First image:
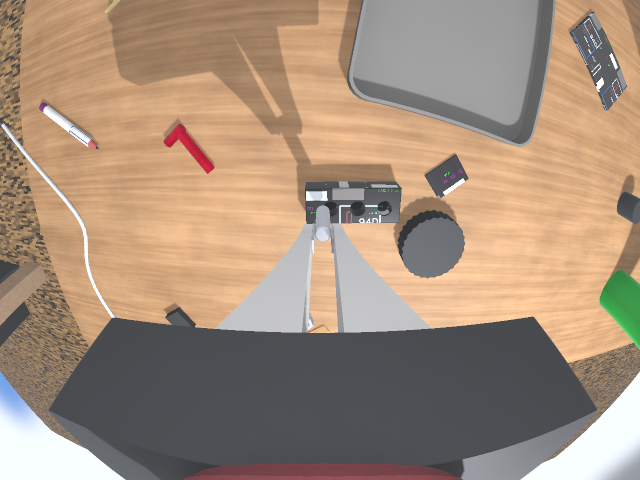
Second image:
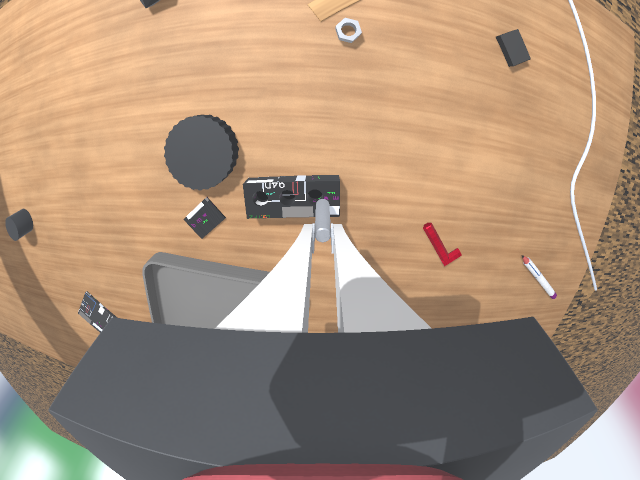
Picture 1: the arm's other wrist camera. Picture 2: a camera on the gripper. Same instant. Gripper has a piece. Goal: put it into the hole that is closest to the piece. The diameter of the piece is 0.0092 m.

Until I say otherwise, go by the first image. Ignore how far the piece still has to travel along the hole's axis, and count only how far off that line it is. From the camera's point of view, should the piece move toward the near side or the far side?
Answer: Toward the far side.
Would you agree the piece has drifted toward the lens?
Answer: Yes
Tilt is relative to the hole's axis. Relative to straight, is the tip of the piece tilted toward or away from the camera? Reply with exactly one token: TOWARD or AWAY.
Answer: AWAY
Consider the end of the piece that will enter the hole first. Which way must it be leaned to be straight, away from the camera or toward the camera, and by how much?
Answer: Toward the camera, 4°
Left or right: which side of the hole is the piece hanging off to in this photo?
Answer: left
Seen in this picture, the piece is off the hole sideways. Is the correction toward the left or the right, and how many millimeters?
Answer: Toward the right, 5.5 mm
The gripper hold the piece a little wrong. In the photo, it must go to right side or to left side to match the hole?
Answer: Right side
